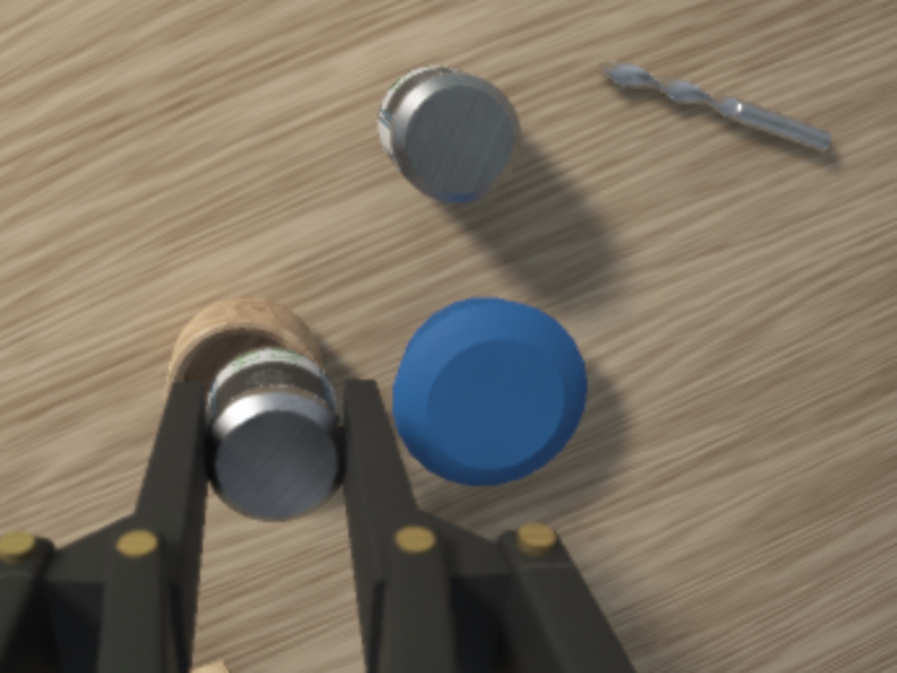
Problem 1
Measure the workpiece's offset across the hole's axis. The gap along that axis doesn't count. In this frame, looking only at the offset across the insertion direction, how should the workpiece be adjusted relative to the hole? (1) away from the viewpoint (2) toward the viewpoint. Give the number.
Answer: 1

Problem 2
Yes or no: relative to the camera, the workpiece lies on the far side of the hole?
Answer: No

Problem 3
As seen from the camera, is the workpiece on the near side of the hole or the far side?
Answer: near

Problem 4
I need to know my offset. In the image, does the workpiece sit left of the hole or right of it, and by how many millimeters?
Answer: Right of it, 4.9 mm

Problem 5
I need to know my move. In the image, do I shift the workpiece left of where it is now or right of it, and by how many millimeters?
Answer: Left of it, 4.9 mm
